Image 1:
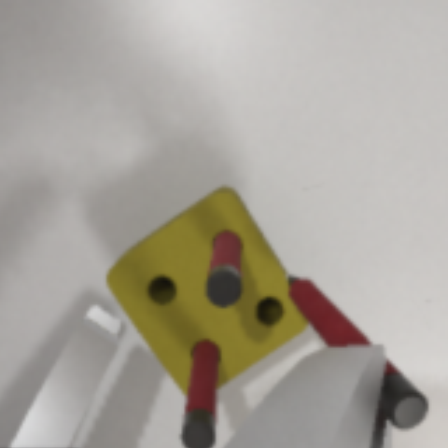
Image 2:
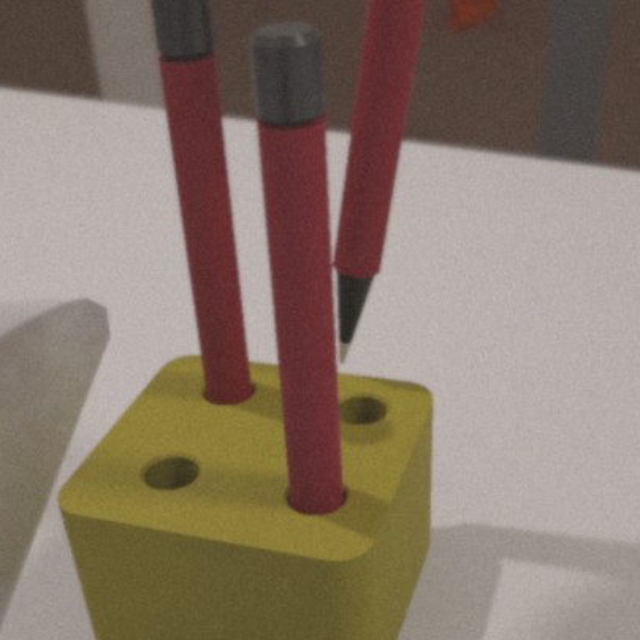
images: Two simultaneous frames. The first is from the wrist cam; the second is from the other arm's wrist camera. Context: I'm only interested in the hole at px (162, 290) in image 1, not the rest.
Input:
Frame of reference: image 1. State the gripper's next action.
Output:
Swing the grasped pen's rear end 8 deg left and 5 deg up in the image, pivoting on its leading end. Shift the grasped pen 41.9 mm left and 1.2 mm down in the image. Then push it straight in.
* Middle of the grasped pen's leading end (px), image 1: (287, 275)
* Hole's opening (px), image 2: (171, 470)
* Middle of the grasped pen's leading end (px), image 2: (341, 363)
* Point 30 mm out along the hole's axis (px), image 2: (142, 312)
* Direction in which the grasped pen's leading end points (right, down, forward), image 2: [-0.12, 0.81, 0.58]
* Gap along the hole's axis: 1.5 mm
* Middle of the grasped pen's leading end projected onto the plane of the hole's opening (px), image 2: (342, 370)
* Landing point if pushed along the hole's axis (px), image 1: (287, 274)

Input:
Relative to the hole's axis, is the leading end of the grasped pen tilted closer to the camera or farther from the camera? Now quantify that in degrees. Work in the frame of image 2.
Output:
1 deg closer
